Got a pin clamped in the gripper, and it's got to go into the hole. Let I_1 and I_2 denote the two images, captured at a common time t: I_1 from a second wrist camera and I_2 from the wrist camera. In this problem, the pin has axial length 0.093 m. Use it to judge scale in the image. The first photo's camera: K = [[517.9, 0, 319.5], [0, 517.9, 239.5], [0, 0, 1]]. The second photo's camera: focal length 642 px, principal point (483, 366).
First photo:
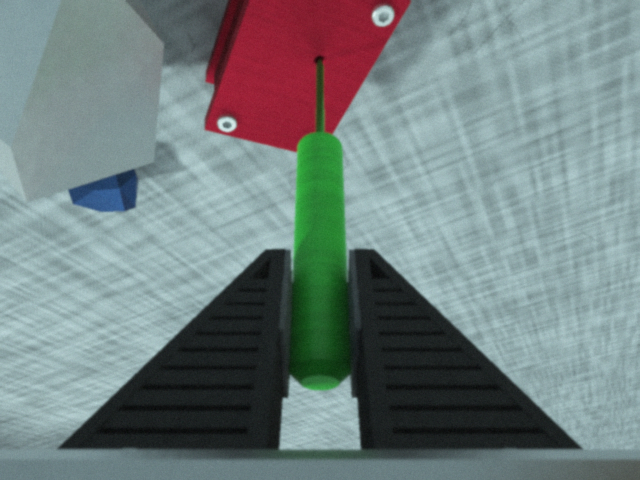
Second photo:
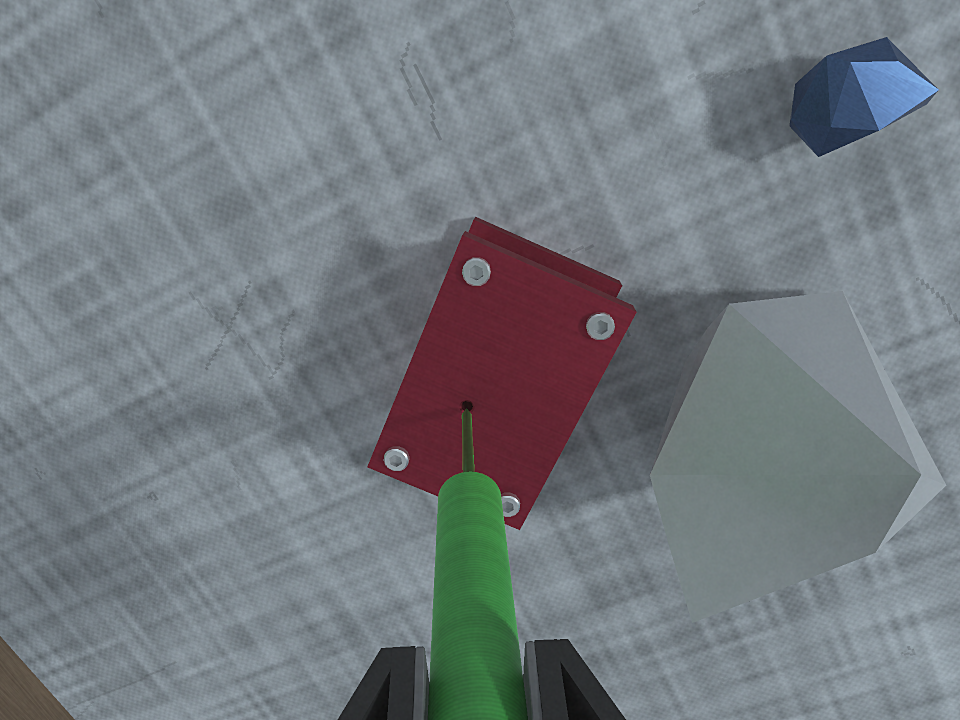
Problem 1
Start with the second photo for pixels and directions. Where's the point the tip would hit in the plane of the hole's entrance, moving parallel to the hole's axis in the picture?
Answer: (466, 409)

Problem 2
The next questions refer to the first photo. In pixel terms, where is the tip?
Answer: (320, 59)

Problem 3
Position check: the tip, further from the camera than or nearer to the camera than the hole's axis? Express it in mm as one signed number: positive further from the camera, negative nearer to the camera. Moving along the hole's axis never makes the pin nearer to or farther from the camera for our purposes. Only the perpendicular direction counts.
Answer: 0

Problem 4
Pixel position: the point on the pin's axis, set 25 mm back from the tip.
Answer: (320, 118)

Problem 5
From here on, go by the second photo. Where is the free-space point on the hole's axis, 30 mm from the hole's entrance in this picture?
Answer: (449, 475)

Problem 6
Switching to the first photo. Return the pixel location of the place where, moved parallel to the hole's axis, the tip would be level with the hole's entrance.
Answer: (319, 59)

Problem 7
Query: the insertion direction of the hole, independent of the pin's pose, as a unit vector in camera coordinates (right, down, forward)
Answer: [-0.12, -0.80, 0.59]

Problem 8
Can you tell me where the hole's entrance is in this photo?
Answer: (319, 60)

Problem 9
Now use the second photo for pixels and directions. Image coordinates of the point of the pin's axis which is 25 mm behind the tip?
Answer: (468, 466)

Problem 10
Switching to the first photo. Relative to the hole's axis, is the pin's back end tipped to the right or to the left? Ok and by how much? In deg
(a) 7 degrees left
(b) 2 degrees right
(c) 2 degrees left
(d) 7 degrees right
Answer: a

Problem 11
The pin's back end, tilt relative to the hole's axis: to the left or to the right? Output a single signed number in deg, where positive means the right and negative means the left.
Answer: -7

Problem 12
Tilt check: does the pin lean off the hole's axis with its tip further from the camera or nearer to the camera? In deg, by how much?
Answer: 2 degrees further

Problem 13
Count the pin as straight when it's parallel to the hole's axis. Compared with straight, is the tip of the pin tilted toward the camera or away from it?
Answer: The tip is tilted 2° away from the camera.

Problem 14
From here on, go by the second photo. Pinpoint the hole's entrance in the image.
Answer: (466, 407)

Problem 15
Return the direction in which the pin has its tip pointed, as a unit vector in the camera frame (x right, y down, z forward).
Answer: [-0.04, -0.36, 0.93]

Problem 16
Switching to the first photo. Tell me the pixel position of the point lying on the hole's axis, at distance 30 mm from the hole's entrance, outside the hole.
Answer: (334, 134)

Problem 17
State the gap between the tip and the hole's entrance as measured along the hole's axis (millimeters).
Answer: 0

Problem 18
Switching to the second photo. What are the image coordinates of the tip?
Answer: (466, 409)
